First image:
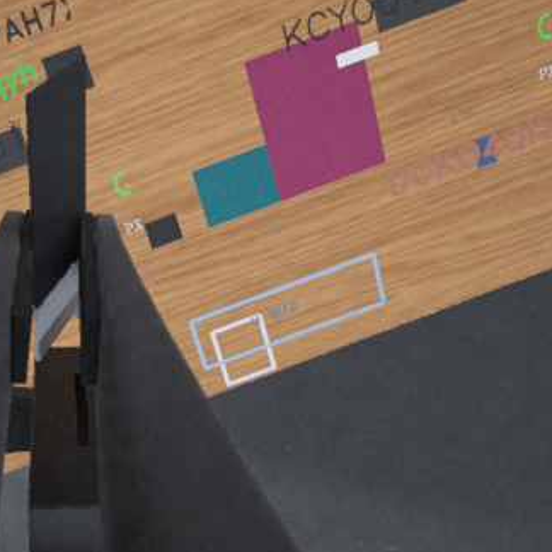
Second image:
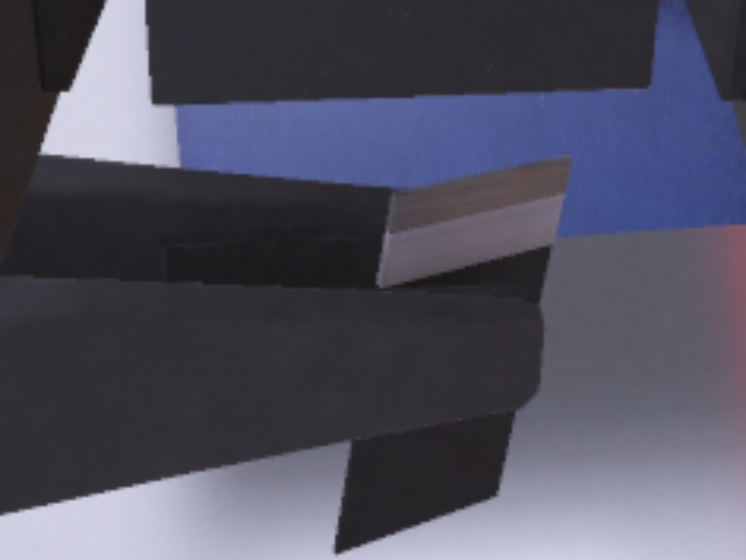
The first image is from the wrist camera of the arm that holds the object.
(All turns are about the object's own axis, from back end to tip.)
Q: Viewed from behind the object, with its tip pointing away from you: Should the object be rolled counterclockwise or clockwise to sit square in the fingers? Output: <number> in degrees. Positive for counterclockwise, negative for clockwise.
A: 23

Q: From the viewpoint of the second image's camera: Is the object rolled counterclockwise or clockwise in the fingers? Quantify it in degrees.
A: counterclockwise, 23°

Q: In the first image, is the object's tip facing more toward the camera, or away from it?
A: away

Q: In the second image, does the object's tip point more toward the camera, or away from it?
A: toward

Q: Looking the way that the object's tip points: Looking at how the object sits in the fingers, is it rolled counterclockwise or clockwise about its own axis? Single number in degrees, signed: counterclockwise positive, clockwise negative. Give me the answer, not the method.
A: -23
